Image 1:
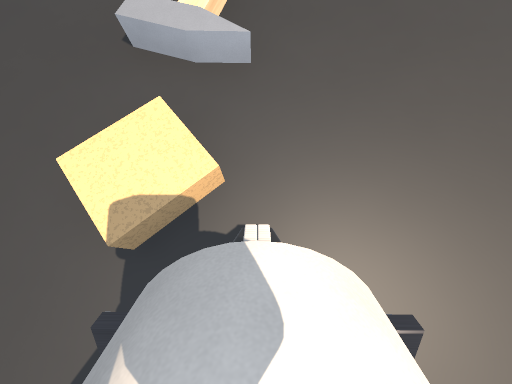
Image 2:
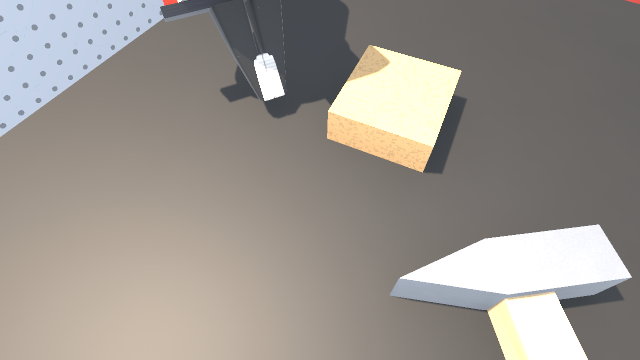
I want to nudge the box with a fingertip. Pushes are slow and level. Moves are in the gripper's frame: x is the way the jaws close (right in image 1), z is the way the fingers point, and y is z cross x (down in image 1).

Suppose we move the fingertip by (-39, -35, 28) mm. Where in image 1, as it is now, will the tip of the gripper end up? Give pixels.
(193, 159)

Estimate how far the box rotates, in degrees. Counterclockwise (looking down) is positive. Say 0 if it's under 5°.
22
